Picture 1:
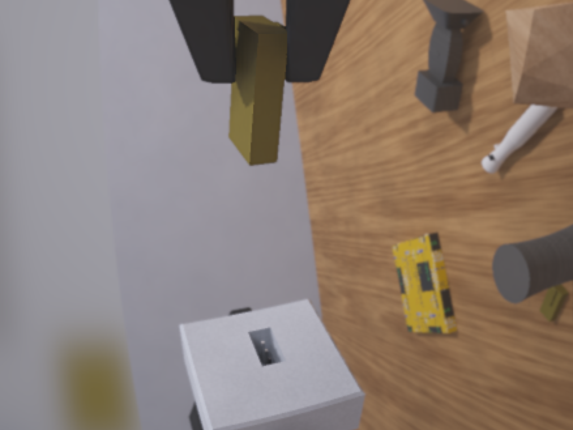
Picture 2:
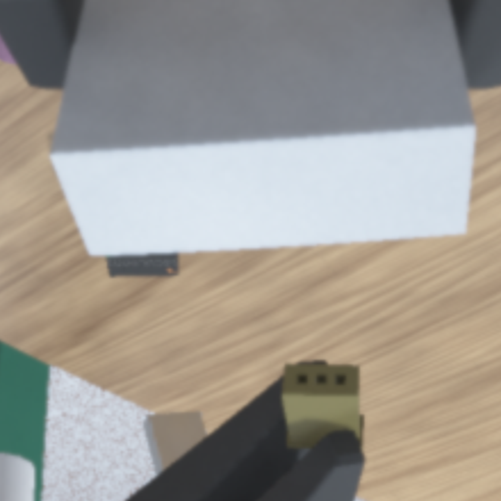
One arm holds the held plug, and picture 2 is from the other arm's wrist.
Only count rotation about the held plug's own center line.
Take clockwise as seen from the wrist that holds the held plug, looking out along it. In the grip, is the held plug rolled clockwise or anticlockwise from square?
Anticlockwise
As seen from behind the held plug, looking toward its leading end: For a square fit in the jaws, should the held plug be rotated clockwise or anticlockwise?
Clockwise
